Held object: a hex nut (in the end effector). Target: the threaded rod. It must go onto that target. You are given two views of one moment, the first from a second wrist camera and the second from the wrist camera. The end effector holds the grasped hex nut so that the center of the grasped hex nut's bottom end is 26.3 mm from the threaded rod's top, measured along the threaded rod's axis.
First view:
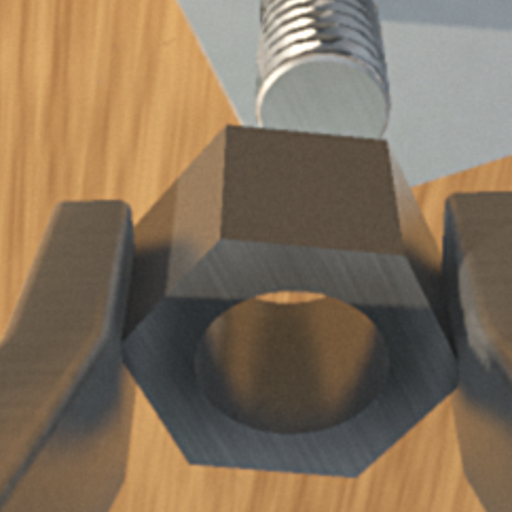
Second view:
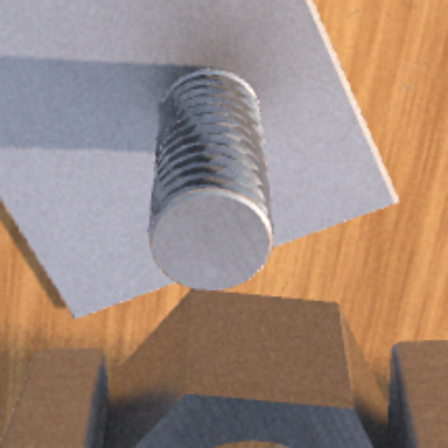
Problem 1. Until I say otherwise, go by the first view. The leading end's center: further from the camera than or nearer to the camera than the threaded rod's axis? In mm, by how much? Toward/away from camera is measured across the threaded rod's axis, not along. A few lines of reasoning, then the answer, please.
The first view: leading end at x=289, y=238, threaded rod at x=323, y=113
The second view: leading end at x=248, y=391, threaded rod at x=211, y=243
Let g be the gap along the axis, d the offset away from the first view's camera, and s the offset to the right in the first view
s ≈ -4.7 mm
In the first view it looks 14.0 mm out along the axis: 0.62 g + 0.78 d + 0.02 s = 14.0
In the second view it looks 18.6 mm out along the axis: 0.62 g - 0.78 d + 0.02 s = 18.6
Solving: g = 26.4 mm, d = -2.9 mm
So: 2.9 mm nearer
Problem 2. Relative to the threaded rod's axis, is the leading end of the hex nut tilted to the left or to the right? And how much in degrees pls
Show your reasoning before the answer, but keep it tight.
Leading end at x=289, y=238
10 mm back along its center line: x=290, y=309
If it were straight, that would be at x=288, y=308
The difference has a component of 2.0 px to the right
At about 9.05 px/mm, that's 2.0 / 9.05 = 0.2 mm
Its back end leans asin(0.2 / 10) = 1° that way, so its leading end points to the left
So: 1° left
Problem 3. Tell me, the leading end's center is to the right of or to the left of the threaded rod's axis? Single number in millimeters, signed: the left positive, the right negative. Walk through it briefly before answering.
Leading end at x=289, y=238, threaded rod at x=323, y=113
Gap along the axis ≈ 26.3 mm
Pushed straight on, it lands at x=289, y=96
Its miss has a component of 33.0 px to the left
Scale that way ≈ 7.01 px/mm
Offset = 33.0 / 7.01 = 4.7 mm
So: 4.7
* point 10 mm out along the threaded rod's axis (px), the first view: x=325, y=162
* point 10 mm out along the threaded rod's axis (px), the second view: x=211, y=288
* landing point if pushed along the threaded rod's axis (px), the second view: x=241, y=258
